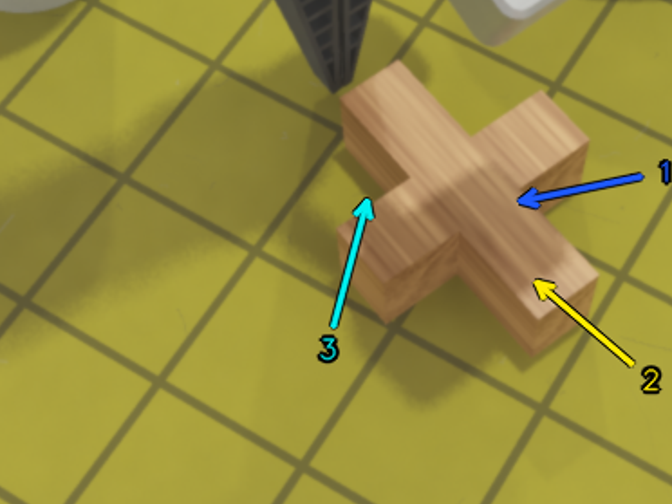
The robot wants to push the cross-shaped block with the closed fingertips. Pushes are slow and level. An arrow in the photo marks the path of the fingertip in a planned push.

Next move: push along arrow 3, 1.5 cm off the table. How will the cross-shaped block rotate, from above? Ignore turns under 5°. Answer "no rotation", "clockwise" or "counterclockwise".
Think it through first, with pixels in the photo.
The push goes from (333, 325) to (367, 201).
In the photo, it goes mostly up.
The center of mass is at (463, 206).
The push's line passes left of the center of mass.
Pushing up, left of the center of mass, turns it clockwise.
Answer: clockwise
